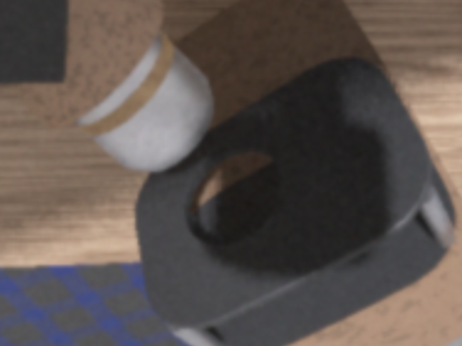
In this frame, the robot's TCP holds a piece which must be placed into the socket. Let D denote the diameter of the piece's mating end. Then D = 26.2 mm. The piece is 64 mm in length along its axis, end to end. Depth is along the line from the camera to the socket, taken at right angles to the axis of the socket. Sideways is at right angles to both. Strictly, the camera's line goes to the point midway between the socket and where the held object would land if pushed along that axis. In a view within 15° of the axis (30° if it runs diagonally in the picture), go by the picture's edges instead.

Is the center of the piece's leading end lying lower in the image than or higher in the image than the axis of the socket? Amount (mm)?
1.1 mm higher
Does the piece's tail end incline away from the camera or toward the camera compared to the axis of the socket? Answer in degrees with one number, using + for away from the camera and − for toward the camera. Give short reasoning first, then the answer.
Leading end at [174, 131]
30 mm back along its center line: [79, 42]
If it were straight, that would be at [92, 50]
The difference has a component of 17.9 px away from the camera
At about 2.64 px/mm, that's 17.9 / 2.64 = 6.8 mm
Its tail end leans asin(6.8 / 30) = 13° that way, so its leading end points toward the camera
=> 13
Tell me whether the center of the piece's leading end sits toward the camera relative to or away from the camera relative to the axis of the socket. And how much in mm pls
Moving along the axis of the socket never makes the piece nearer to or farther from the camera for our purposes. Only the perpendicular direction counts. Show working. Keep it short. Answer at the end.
Leading end at [174, 131], socket at [231, 195]
Gap along the axis ≈ 25.0 mm
Pushed straight in, it lands at [228, 185]
Its miss has a component of 9.1 px away from the camera
Scale that way ≈ 3.05 px/mm
Offset = 9.1 / 3.05 = 3.0 mm
=> 3.0 mm away
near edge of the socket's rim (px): [261, 226]
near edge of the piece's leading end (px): [192, 149]
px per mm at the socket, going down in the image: 4.2
